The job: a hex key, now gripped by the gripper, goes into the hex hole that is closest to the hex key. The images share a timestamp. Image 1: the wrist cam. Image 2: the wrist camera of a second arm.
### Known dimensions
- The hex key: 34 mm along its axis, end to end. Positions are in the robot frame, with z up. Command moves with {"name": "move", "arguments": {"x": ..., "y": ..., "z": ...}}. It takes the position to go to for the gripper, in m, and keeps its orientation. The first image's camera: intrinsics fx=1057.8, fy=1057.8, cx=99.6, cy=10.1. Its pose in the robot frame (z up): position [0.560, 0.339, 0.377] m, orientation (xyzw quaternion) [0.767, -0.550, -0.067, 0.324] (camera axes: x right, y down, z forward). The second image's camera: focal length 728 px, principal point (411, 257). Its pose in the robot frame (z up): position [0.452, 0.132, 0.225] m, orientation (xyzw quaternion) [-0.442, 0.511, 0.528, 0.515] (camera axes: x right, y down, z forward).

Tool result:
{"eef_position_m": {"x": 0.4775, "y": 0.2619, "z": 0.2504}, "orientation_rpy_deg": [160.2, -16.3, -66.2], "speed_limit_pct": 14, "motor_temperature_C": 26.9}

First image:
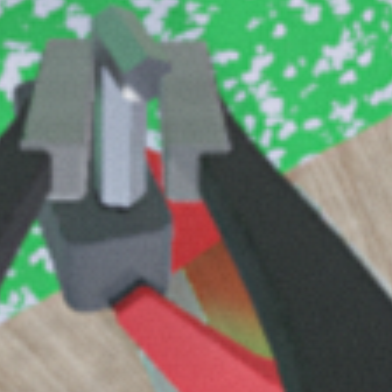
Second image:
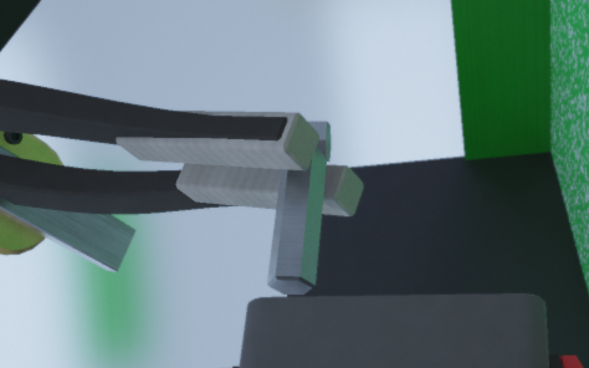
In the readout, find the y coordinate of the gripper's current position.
0.2619 m
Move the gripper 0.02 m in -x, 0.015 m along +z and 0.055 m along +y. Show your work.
Now at {"x": 0.4775, "y": 0.2619, "z": 0.2504}
Move by {"x": -0.0200, "y": 0.0550, "z": 0.0150}
x: 0.4775 - 0.0200 = 0.4575
y: 0.2619 + 0.0550 = 0.3169
z: 0.2504 + 0.0150 = 0.2654
Answer: {"name": "move", "arguments": {"x": 0.4575, "y": 0.3169, "z": 0.2654}}
